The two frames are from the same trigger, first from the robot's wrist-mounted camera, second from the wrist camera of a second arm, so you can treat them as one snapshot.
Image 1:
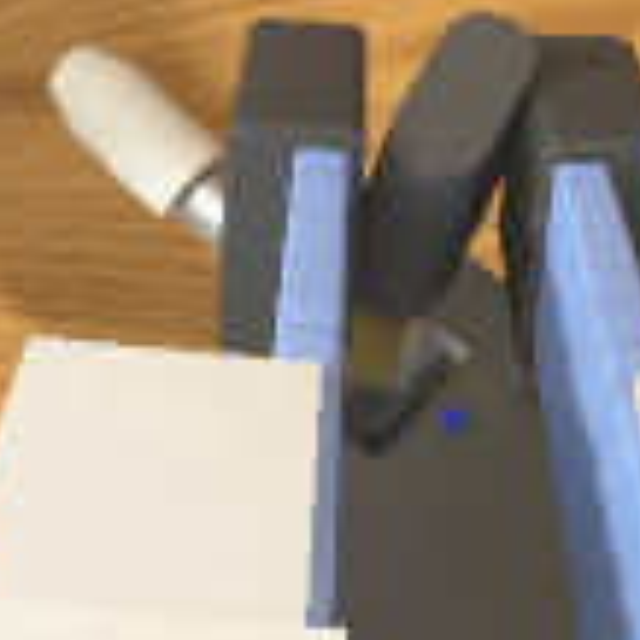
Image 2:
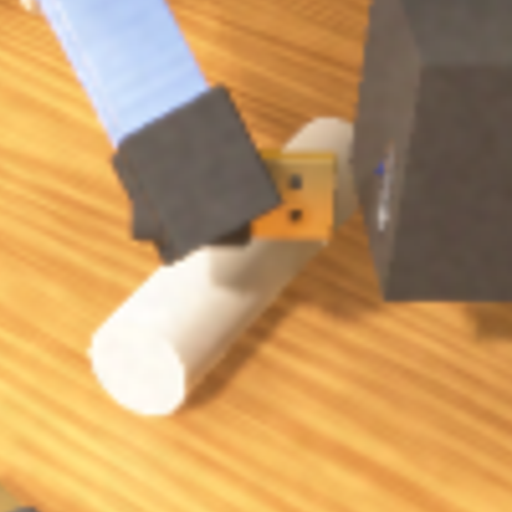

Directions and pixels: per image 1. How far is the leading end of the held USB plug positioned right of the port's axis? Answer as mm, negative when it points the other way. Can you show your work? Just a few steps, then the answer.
Leading end at x=391, y=320, port at x=401, y=383
Gap along the axis ≈ 8.1 mm
Pushed straight in, it lands at x=382, y=371
Its miss has a component of 20.9 px left
Scale that way ≈ 12.6 px/mm
Offset = 20.9 / 12.6 = 1.7 mm
=> -1.7
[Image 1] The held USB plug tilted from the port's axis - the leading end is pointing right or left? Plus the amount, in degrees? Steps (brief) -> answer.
Leading end at x=391, y=320
20 mm back along its center line: x=438, y=175
If it were straight, that would be at x=416, y=168
The difference has a component of 22.9 px right
At about 14.92 px/mm, that's 22.9 / 14.92 = 1.5 mm
Its rear end leans asin(1.5 / 20) = 4° that way, so its leading end points left
=> left, 4°
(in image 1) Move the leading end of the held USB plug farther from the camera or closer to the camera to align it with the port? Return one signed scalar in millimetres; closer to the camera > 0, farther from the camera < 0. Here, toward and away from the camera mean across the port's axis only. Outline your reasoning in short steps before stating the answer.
Image 1: leading end at x=391, y=320, port at x=401, y=383
Image 2: leading end at x=333, y=195, port at x=386, y=188
Let g be the gap along the axis, d the offset away from image 1's camera, and s the offset to the right in image 1
s ≈ -1.7 mm
In image 1 it looks 4.7 mm out along the axis: 0.49 g + 0.87 d + 0.01 s = 4.7
In image 2 it looks 7.6 mm out along the axis: 0.98 g + 0.01 d + 0.19 s = 7.6
Solving: g = 8.1 mm, d = 0.9 mm
=> 0.9
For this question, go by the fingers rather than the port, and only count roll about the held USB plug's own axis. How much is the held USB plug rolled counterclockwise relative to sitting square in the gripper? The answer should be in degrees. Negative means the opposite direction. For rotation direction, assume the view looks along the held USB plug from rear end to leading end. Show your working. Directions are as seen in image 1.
Across its leading end, its midline runs from x=364, y=308 to x=417, y=333
Square in the fingers, that would run from x=361, y=317 to x=420, y=323
So it's rolled about 23° clockwise
=> -23
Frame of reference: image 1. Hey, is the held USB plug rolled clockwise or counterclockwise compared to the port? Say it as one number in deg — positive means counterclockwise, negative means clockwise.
14
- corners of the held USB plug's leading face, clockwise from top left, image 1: x=397, y=252, x=449, y=276, x=384, y=392, x=329, y=366
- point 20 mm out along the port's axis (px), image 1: x=427, y=248
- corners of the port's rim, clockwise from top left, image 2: x=389, y=142, x=395, y=160, x=383, y=234, x=378, y=215
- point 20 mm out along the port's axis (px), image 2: x=251, y=189
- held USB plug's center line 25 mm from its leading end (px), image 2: x=162, y=193
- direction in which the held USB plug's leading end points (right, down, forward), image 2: [1.00, 0.02, -0.03]
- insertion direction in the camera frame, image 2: [1.00, -0.01, 0.04]
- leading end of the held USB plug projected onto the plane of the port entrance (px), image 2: x=388, y=195
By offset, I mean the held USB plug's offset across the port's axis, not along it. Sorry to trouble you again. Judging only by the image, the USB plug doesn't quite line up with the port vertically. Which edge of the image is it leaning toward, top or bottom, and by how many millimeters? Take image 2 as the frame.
Bottom, 0.9 mm
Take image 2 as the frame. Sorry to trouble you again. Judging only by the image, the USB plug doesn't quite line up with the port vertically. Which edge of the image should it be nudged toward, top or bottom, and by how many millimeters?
Top, 0.9 mm
